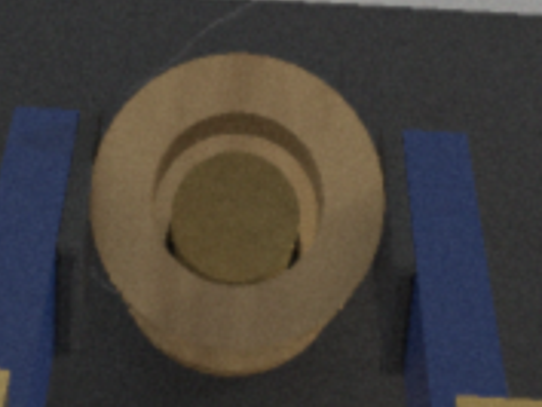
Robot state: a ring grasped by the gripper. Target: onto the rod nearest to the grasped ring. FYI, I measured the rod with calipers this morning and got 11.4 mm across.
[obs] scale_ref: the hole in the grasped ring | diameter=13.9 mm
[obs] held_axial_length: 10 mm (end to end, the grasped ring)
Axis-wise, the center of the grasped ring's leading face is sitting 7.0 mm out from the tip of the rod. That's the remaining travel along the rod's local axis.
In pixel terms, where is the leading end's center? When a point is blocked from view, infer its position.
[235, 215]

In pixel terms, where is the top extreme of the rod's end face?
[235, 151]

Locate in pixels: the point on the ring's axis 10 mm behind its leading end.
[237, 198]

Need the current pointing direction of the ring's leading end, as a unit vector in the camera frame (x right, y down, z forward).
[-0.02, 0.30, 0.95]

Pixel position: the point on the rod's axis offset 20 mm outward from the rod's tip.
[238, 181]

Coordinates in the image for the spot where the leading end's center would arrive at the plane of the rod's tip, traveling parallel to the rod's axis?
[234, 225]

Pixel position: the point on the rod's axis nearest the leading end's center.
[236, 204]

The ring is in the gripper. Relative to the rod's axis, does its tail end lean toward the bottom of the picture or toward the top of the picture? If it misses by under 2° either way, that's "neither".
neither
